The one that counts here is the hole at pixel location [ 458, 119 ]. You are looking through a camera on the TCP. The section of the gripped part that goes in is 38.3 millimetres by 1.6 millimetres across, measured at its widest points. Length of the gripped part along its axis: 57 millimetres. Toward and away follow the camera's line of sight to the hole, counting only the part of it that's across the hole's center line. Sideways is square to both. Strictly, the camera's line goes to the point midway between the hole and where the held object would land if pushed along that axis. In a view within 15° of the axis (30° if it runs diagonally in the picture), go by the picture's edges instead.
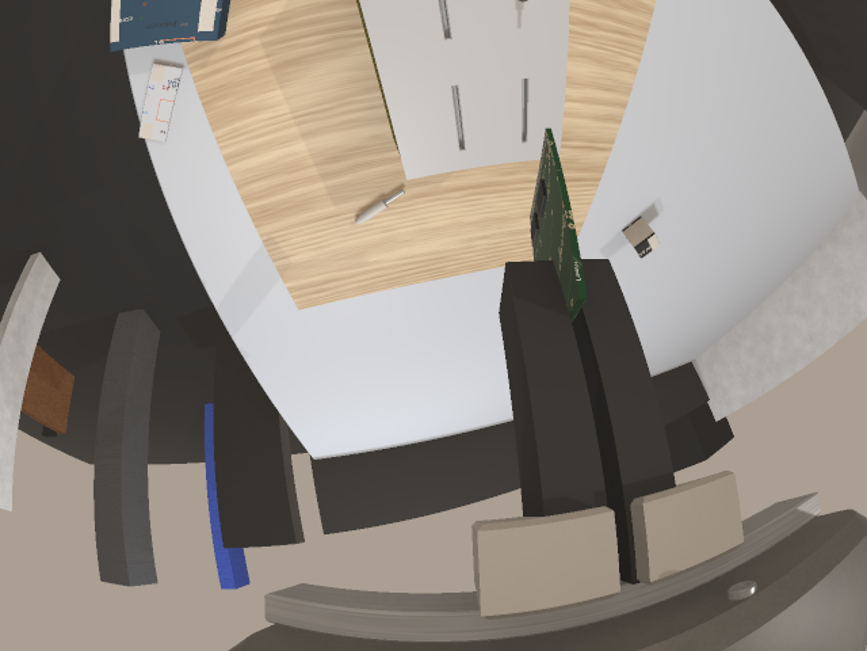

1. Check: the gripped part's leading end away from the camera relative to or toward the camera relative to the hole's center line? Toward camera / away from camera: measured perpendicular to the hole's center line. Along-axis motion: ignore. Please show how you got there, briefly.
Leading end at (539, 176), hole at (458, 119)
Gap along the axis ≈ 80.4 mm
Pushed straight in, it lands at (482, 87)
Its miss has a component of 18.5 px toward the camera
Scale that way ≈ 1.71 px/mm
Offset = 18.5 / 1.71 = 10.8 mm
So: Toward
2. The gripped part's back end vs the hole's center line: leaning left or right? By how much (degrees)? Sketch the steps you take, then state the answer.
Leading end at (539, 176)
30 mm back along its center line: (550, 248)
If it were straight, that would be at (575, 242)
The difference has a component of 25.0 px left
At about 3.6 px/mm, that's 25.0 / 3.6 = 6.9 mm
Its back end leans asin(6.9 / 30) = 13° that way, so its leading end points right
So: Left, 13°
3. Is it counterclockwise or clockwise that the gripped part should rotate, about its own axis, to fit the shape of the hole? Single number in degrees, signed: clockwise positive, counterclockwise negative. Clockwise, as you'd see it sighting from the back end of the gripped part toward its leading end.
-4
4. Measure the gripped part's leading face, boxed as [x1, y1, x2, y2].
[529, 127, 550, 216]
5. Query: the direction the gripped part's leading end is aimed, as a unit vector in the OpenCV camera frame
[0.09, -0.90, 0.42]
